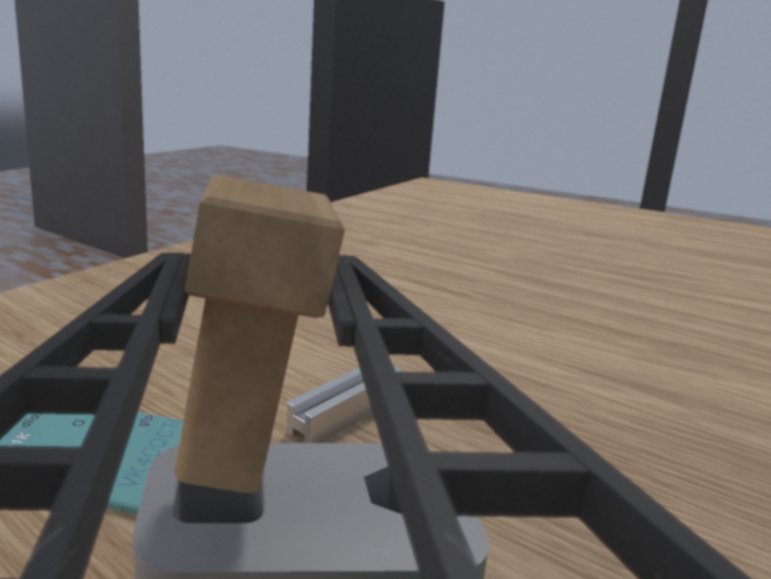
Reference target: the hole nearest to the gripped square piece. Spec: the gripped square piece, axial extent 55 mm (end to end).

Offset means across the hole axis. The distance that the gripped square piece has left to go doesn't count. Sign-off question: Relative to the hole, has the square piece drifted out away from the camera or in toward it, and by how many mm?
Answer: In toward the camera, 4.5 mm

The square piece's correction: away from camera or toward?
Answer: Away from the camera.

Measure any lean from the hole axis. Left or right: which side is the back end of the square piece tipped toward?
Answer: Right

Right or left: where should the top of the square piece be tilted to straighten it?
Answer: left

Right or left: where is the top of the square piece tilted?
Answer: right
